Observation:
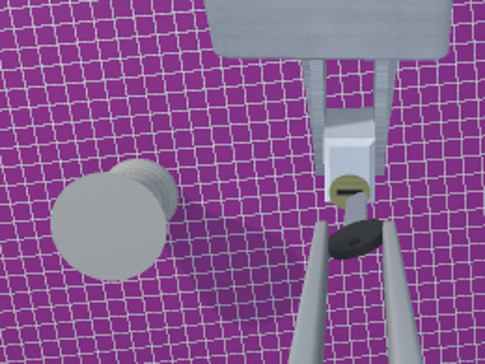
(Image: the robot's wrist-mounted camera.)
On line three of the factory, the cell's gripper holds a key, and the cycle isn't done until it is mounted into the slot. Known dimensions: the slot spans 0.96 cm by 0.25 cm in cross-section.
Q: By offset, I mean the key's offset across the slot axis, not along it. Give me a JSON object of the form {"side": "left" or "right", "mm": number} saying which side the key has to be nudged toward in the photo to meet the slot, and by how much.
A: {"side": "left", "mm": 3.4}

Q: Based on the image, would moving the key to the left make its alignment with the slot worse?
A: No

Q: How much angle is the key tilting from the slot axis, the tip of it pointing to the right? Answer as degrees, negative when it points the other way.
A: 2

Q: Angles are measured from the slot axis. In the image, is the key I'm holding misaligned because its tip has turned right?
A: Yes

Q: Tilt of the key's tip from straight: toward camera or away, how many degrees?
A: Away, 11°

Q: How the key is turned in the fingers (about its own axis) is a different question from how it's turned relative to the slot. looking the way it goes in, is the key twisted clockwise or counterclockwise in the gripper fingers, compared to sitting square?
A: counterclockwise

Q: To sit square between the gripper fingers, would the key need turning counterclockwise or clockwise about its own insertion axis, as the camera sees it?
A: Clockwise

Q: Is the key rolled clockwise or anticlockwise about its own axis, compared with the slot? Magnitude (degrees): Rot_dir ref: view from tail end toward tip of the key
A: Anticlockwise, 19°

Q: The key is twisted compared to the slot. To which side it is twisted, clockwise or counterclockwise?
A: Counterclockwise
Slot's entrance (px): [349, 192]
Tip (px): [359, 195]
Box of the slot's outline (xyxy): [336, 189, 363, 195]
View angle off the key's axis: 21°
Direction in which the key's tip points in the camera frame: [0.02, -0.23, 0.97]
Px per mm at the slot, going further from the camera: 2.4
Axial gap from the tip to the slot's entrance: 1.9 mm
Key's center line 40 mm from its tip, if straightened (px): [360, 268]
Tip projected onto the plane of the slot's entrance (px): [359, 192]
